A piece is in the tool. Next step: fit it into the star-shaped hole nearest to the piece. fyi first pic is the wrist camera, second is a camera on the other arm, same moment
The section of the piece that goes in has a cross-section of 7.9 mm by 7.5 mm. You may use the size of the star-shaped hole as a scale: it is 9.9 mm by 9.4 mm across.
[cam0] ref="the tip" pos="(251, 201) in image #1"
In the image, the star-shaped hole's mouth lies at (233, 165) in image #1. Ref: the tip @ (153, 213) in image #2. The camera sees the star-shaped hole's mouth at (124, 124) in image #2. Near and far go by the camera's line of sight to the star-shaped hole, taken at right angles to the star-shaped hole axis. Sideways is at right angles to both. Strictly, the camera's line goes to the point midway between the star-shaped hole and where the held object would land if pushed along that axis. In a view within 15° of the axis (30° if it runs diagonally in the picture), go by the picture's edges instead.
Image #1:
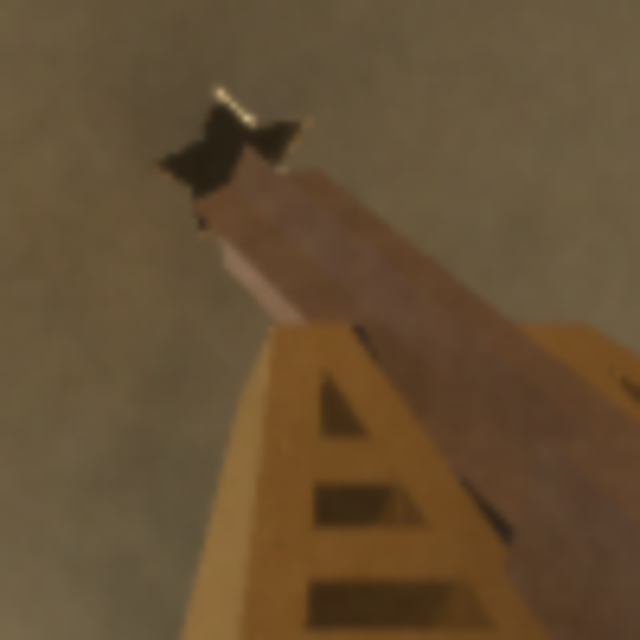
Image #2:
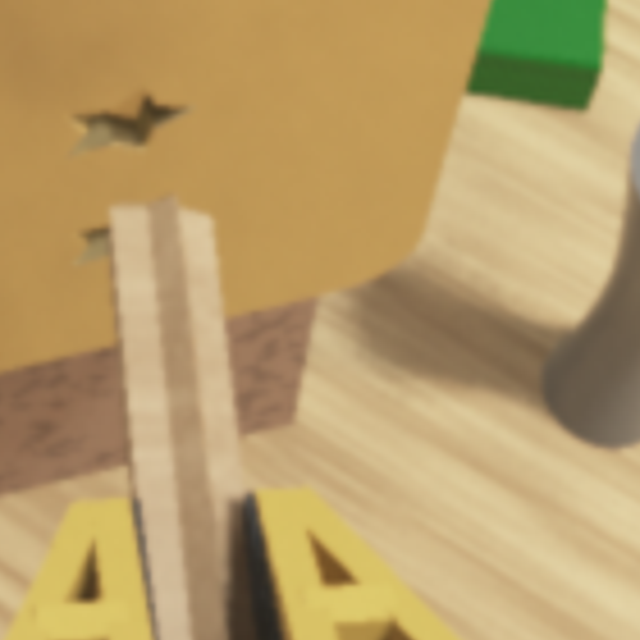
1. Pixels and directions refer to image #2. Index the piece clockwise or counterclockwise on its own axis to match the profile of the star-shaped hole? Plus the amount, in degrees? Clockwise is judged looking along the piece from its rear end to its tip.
Counterclockwise, 3.2°
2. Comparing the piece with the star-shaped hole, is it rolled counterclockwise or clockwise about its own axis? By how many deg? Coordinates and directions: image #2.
Clockwise, 3.2°
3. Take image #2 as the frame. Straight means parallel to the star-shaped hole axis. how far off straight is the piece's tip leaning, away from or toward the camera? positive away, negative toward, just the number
+1.7°
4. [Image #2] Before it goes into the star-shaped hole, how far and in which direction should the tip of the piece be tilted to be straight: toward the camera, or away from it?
1.7° toward the camera
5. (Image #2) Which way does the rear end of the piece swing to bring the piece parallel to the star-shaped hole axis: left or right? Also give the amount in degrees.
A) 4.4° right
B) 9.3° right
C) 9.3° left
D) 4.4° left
B
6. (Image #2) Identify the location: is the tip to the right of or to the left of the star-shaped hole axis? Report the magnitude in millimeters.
0 mm
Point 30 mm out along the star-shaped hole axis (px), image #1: (344, 349)
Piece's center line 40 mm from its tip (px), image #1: (600, 518)
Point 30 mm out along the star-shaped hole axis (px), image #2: (235, 510)
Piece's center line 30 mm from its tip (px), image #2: (197, 632)
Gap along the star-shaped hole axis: 8 mm
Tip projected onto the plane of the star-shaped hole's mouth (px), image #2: (128, 124)
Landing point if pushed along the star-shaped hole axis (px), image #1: (229, 164)
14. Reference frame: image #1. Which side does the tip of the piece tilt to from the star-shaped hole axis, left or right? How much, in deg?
Left, 7.6°
